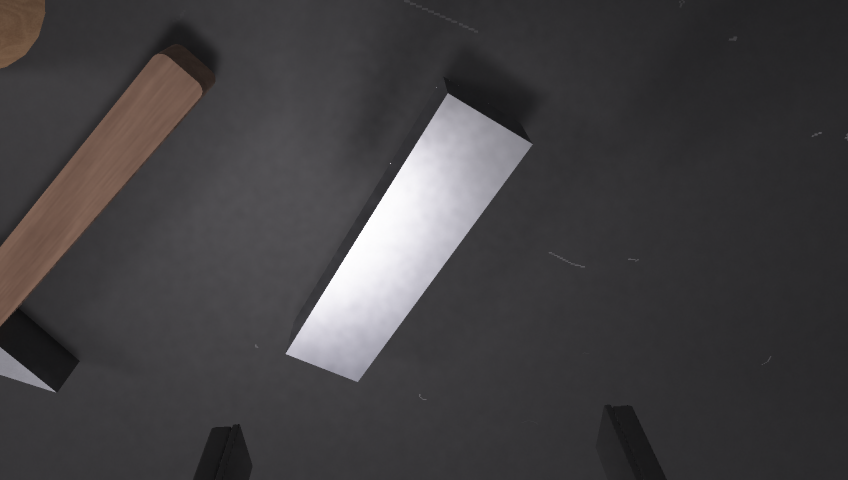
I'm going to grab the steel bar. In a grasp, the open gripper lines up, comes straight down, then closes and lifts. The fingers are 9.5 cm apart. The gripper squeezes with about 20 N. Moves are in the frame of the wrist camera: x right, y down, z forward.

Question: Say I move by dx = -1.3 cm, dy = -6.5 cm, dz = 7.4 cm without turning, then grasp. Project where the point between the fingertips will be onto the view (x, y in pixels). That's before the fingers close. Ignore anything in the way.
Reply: [392, 209]

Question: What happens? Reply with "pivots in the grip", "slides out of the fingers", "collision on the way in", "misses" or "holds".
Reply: pivots in the grip
